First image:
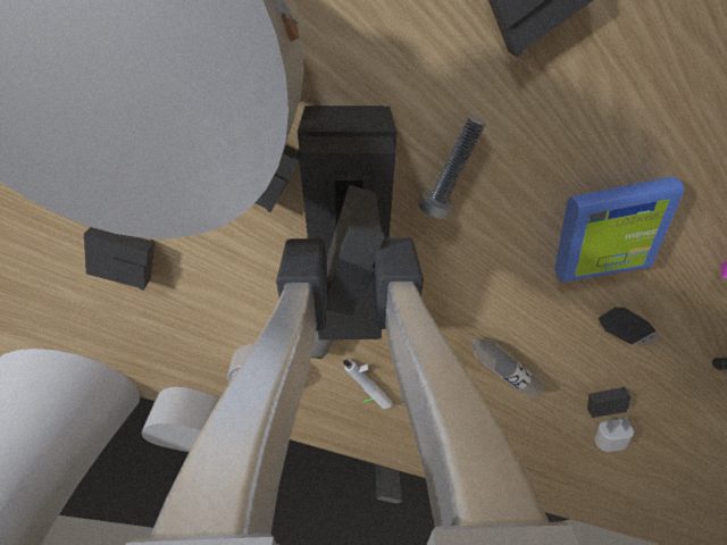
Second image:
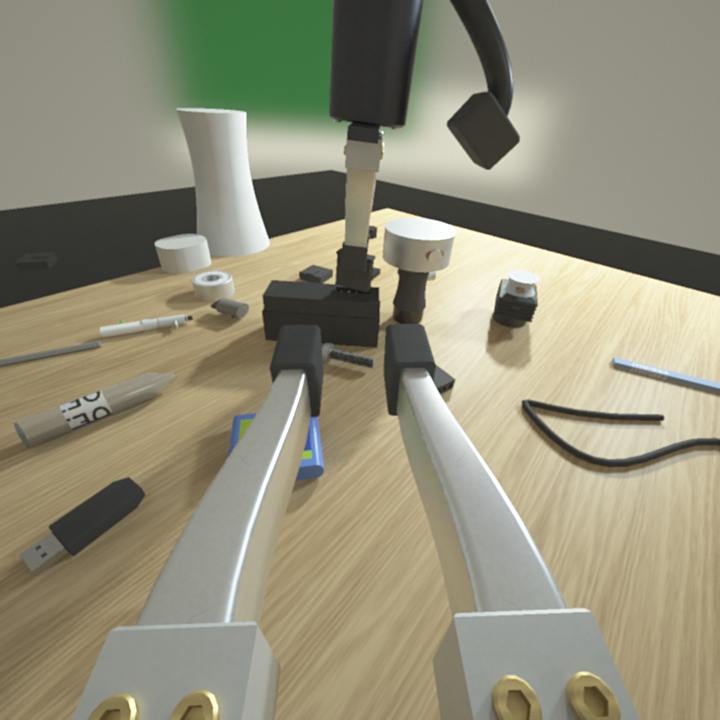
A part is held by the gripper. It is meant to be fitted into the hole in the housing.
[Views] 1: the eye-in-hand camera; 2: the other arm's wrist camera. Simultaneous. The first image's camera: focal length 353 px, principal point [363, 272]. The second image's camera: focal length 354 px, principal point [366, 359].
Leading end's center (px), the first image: [350, 224]
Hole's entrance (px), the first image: [349, 218]
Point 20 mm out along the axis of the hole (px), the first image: [349, 256]
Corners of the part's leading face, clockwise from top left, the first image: [349, 184], [375, 192], [351, 259], [327, 254]
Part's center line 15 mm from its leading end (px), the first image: [350, 251]
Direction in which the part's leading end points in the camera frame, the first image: [-0.04, -0.62, 0.78]
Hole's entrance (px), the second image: [352, 290]
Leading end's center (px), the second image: [352, 286]
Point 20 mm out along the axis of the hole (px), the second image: [353, 266]
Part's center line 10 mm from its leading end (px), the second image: [354, 274]
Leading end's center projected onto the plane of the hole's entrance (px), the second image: [352, 290]
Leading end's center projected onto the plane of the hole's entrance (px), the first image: [350, 219]
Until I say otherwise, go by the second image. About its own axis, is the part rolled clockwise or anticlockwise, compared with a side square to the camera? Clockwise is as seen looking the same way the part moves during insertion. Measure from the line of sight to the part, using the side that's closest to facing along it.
Clockwise
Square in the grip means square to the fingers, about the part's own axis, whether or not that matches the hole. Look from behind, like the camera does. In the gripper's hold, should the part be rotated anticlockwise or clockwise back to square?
It should be rotated anticlockwise by 17 degrees.
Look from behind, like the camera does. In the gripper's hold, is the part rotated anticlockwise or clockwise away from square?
It's rotated clockwise by 17 degrees.
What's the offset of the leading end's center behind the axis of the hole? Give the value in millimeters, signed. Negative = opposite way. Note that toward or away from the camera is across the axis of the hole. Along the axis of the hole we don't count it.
-0.3
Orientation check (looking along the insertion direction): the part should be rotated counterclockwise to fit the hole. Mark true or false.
True
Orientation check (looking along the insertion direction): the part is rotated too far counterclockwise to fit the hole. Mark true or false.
False
